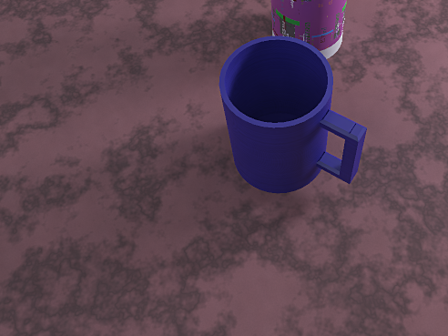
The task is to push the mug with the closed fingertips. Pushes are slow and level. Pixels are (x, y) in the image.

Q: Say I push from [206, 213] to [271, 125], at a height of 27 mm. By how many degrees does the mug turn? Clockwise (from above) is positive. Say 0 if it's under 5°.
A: 54

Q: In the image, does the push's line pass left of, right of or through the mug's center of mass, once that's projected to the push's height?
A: Left of it

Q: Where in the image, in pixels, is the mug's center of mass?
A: [285, 127]
